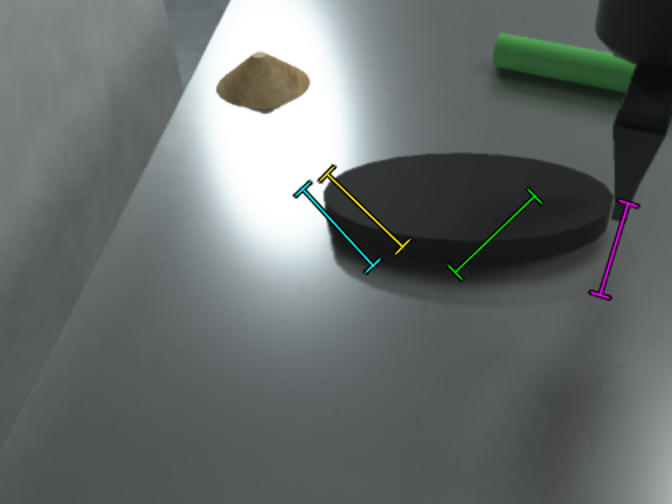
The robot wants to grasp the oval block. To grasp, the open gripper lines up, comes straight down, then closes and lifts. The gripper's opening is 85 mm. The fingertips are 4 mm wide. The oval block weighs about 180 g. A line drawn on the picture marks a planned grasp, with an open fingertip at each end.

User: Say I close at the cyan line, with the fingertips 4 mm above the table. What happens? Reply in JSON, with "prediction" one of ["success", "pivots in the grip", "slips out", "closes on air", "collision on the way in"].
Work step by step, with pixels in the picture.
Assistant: Open fingertips: (302, 189) and (373, 265)
Way in: clear.
The fingers overlap it by 13 mm from their tips.
They meet a corner or a slope.
That's too steep for friction to hold.
Answer: {"prediction": "slips out"}
